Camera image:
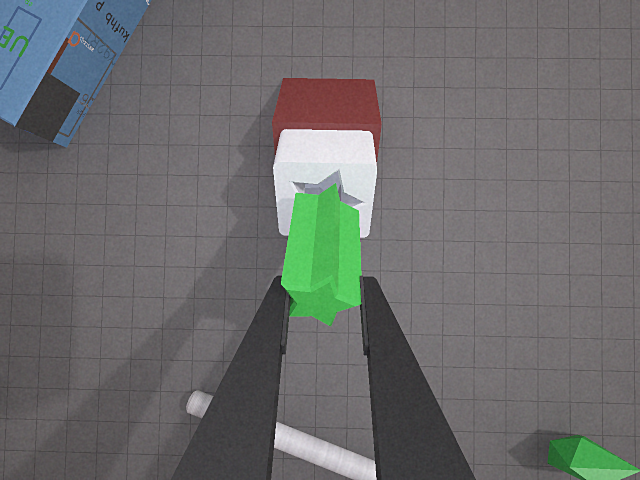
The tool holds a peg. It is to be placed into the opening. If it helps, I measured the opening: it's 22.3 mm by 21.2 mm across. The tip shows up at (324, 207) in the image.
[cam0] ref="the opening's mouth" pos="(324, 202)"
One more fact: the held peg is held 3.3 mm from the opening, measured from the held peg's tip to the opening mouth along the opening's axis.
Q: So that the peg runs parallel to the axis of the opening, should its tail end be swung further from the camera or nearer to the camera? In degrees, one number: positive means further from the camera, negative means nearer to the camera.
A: 0
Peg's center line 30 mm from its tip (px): (319, 285)
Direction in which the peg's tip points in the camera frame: [0.05, -0.69, 0.72]
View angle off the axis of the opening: 38°
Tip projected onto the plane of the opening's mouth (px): (324, 201)
